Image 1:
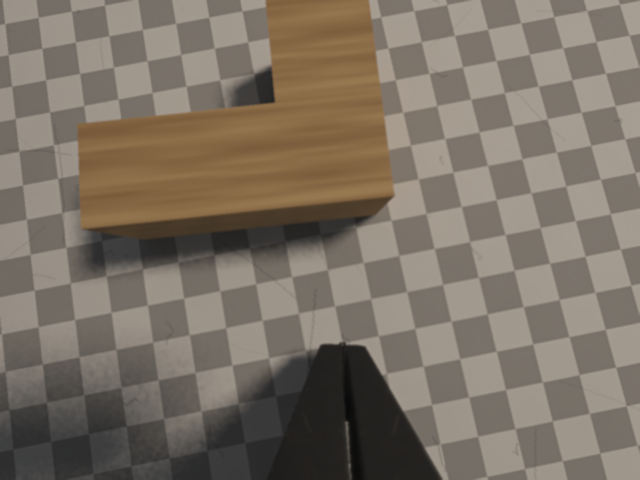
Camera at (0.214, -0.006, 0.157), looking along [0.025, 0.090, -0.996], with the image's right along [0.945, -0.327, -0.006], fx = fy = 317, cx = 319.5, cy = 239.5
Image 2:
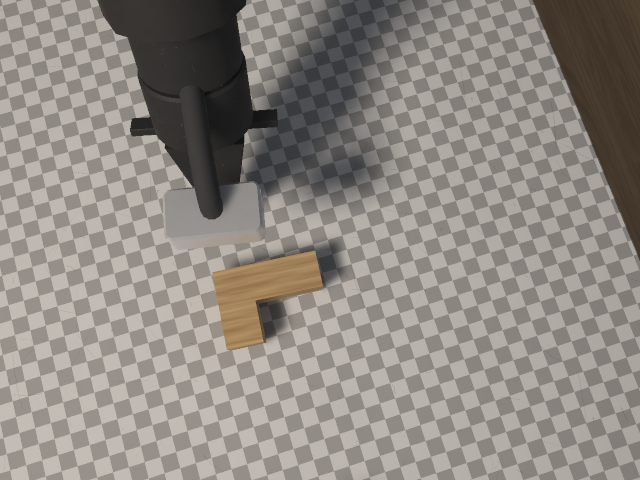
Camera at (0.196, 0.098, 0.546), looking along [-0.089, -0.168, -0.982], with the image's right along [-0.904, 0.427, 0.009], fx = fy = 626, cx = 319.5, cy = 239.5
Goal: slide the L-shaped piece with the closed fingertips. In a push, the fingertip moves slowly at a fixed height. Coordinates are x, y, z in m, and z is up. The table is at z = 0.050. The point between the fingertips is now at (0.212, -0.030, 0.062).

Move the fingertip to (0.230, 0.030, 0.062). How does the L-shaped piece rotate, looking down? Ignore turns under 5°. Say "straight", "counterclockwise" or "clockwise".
counterclockwise

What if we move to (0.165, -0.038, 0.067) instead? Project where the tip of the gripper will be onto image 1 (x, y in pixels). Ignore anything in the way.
(186, 447)

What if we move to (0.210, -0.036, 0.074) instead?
(346, 391)
